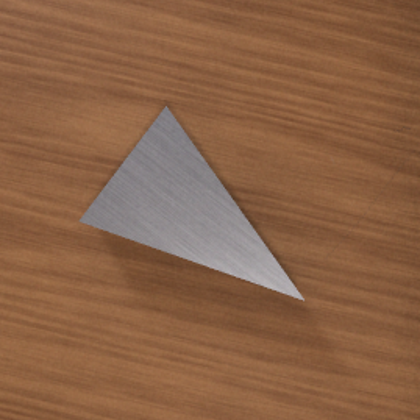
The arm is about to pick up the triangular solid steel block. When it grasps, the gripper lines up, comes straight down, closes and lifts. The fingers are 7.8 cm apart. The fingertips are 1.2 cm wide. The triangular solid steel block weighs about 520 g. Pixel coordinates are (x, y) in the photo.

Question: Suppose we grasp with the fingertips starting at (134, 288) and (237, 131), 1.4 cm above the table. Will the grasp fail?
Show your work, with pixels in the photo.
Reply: Way in: clear.
The fingers overlap it by 1.2 cm from their tips.
Width at the pads: 4.1 cm
Once gripped, the pads press on it about 20° from head-on.
Weight: about 520 g
Center of mass: (185, 210), 0.0 cm horizontally from the middle of where it's gripped
The pads can hold that.
Answer: No.
